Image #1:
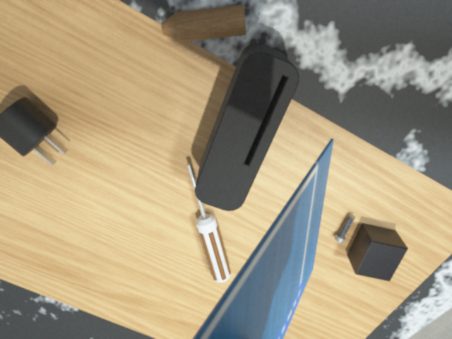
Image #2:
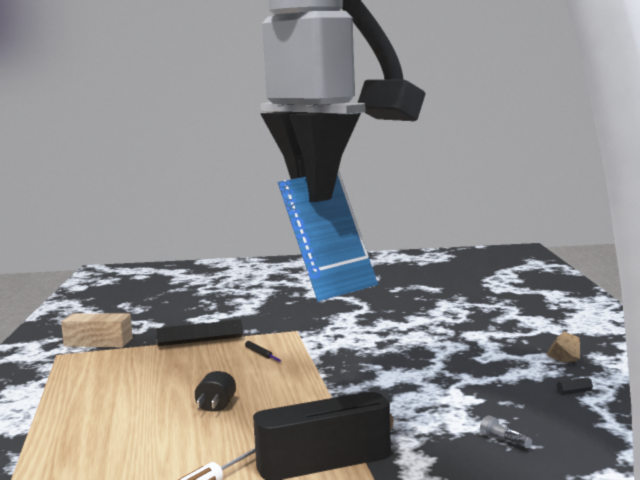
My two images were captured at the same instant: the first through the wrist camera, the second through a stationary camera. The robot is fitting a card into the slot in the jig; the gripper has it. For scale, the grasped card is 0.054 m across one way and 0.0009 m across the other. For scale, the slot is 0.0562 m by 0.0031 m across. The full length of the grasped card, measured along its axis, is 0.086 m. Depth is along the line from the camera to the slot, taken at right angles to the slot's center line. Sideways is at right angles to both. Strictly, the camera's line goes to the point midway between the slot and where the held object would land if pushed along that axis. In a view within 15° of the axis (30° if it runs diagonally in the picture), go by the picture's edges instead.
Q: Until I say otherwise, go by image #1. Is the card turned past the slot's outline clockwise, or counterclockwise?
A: counterclockwise
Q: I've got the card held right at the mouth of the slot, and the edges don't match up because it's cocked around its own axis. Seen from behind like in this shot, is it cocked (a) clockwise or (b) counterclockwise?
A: b
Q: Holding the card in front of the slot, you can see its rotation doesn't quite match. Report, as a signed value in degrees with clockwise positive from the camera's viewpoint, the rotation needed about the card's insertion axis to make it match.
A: +19 degrees
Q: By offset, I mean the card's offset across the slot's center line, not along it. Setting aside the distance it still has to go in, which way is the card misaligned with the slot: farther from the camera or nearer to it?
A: Farther
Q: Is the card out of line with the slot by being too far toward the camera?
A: No
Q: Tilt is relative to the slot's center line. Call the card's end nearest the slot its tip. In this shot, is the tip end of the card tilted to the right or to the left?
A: It's tilted to the right.
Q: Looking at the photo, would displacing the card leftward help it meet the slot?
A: Yes
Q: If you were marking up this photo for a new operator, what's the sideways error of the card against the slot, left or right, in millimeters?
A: Right, 12 mm
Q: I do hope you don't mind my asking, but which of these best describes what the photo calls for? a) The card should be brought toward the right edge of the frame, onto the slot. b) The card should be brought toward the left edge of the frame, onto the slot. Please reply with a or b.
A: b
